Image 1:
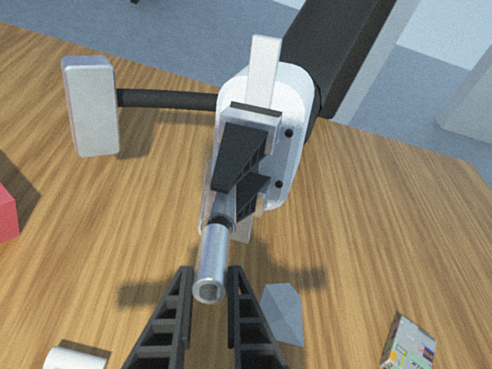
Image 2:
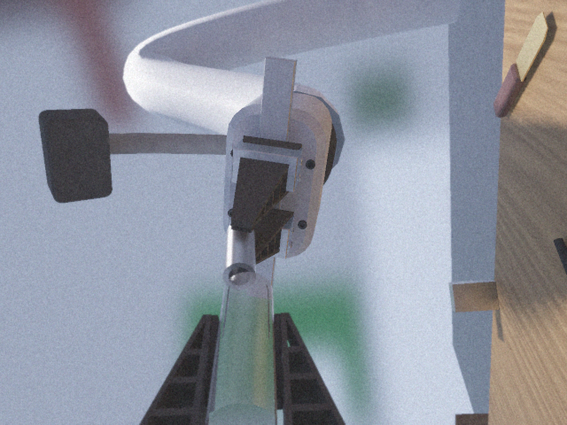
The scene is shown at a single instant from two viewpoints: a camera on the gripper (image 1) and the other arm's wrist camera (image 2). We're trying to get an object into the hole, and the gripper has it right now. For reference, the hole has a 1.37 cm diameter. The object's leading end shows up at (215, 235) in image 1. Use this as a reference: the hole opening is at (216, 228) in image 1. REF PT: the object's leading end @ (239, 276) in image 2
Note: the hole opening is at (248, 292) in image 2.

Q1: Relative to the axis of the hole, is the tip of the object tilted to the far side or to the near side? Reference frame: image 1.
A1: Far side
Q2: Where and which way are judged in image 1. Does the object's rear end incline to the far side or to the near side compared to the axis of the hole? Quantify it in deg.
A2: Near side, 2 deg
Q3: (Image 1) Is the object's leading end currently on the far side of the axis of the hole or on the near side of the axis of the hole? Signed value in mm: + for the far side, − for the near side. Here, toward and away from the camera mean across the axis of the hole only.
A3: -3.4
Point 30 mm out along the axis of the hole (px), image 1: (213, 281)
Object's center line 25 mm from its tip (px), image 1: (210, 281)
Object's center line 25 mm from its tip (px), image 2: (240, 239)
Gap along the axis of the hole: 8.8 mm
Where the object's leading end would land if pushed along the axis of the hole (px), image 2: (238, 291)
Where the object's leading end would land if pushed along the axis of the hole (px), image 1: (216, 221)
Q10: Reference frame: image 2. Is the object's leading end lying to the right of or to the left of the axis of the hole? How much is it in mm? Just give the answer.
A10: Left, 3.4 mm
